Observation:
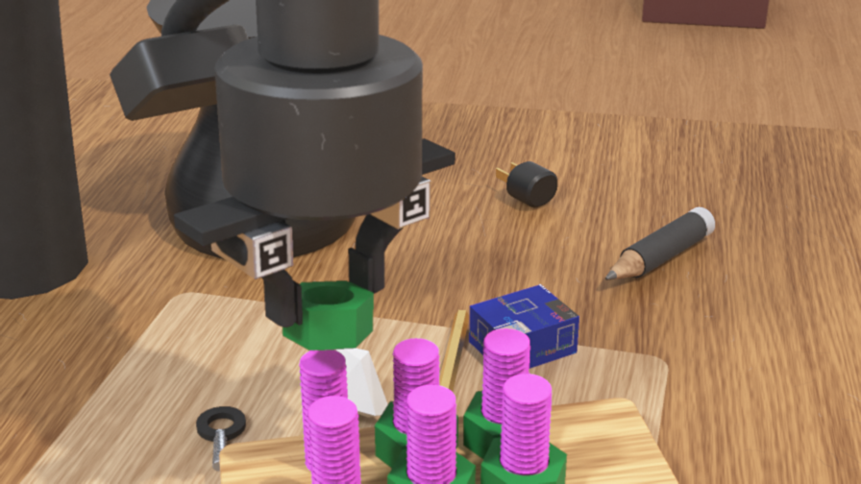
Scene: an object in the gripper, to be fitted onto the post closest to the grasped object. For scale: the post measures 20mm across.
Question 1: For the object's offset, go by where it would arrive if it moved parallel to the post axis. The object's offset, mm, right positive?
2.7 mm
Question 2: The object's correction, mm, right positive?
-2.7 mm
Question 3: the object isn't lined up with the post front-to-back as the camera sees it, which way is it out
forward, toward the camera
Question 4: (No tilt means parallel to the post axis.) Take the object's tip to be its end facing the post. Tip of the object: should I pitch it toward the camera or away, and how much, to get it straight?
Away, 10°
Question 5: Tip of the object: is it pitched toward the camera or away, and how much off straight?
Toward, 10°
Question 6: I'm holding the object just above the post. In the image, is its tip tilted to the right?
No
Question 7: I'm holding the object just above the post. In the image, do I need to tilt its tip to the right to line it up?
Yes
